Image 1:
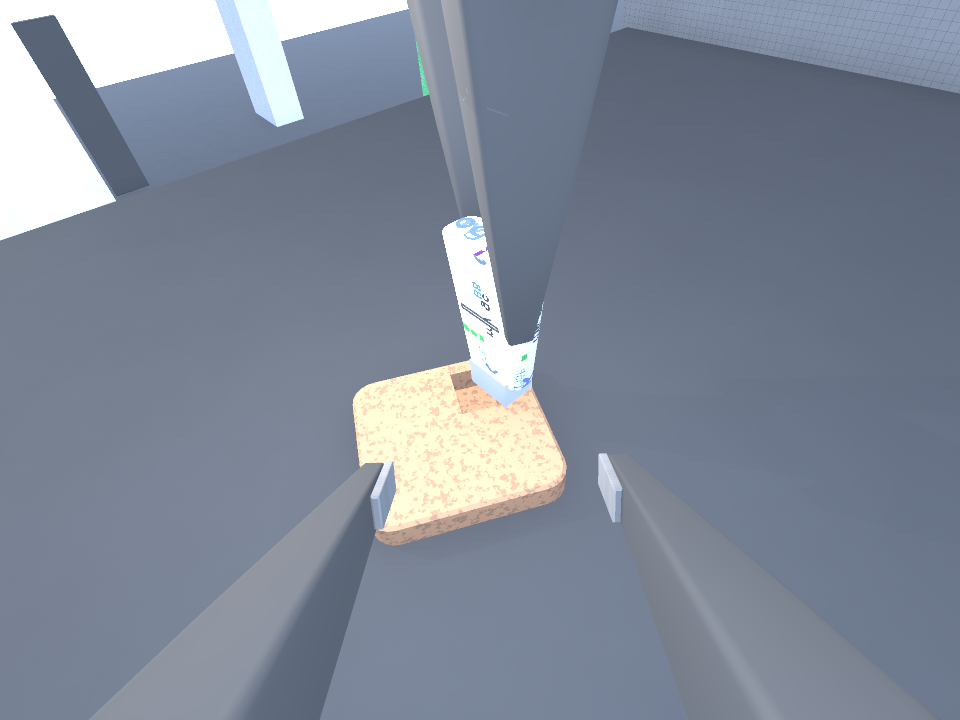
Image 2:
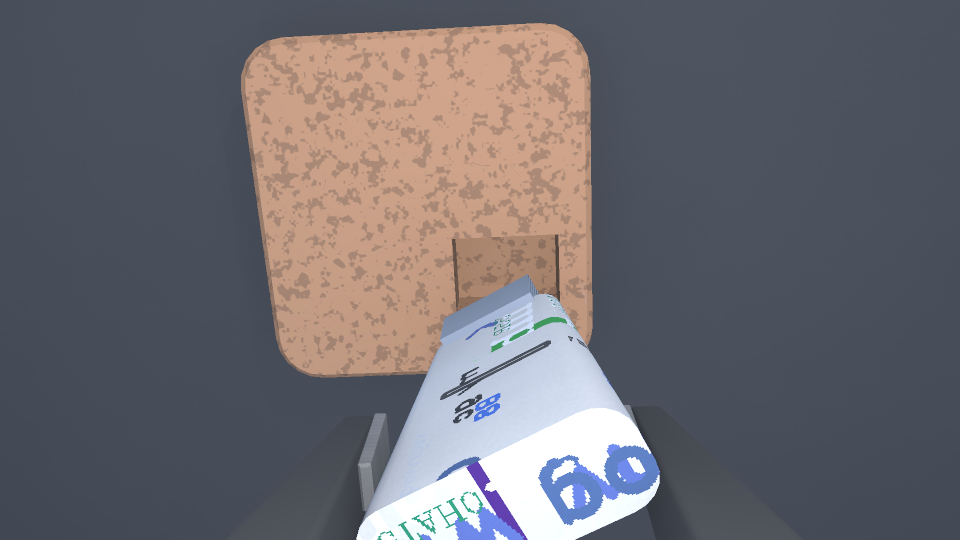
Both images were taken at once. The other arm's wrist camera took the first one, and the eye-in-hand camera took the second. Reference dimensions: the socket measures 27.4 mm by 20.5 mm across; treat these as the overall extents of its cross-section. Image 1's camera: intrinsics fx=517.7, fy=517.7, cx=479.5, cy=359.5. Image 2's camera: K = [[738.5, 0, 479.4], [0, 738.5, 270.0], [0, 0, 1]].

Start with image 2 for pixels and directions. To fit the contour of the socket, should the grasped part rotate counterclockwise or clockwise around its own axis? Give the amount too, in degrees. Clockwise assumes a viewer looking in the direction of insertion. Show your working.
Across its leading end, its midline runs from (463,343) to (542,302)
Matched to the socket, that would run from (457,325) to (547,321)
So it's rolled about 27° counterclockwise
Final answer: 27° clockwise

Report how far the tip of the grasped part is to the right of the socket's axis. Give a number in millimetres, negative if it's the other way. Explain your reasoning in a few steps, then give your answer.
Leading end at (502,323), socket at (506,274)
Gap along the axis ≈ 0.2 mm
Pushed straight in, it lands at (502,323)
Its miss has a component of 5.3 px left
Scale that way ≈ 3.8 px/mm
Offset = 5.3 / 3.8 = 1.4 mm
Final answer: -1.4

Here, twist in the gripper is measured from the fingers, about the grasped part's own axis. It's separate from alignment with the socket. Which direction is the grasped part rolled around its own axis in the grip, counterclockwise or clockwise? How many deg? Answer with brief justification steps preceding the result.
Across its leading end, its midline runs from (463,343) to (542,302)
Square in the fingers, that would run from (457,325) to (547,321)
So it's rolled about 27° counterclockwise
Final answer: 27° counterclockwise

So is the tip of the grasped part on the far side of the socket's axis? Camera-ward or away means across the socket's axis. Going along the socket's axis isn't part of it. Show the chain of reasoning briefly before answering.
Image 2: leading end at (502,323), socket at (506,274)
Image 1: leading end at (501,385), socket at (475,389)
Let g be the gap along the axis, d the offset away from image 2's camera, and s the offset to the right in image 2
s ≈ -1.4 mm
In image 2 it looks 12.8 mm out along the axis: 0.29 g + 0.96 d + 0.01 s = 12.8
In image 1 it looks 0.5 mm out along the axis: 0.66 g + 0.11 d + 0.74 s = 0.5
Solving: g = 0.1 mm, d = 13.3 mm
Final answer: yes
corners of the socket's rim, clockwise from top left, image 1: (449,374), (487,365), (502,404), (462,414)
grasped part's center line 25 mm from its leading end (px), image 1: (499,349)
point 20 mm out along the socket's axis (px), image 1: (472,361)
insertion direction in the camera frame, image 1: [0.07, 0.70, 0.71]
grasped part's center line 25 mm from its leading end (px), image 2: (503,361)
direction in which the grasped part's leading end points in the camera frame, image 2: [0.02, -0.29, 0.96]
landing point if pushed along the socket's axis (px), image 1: (501,385)
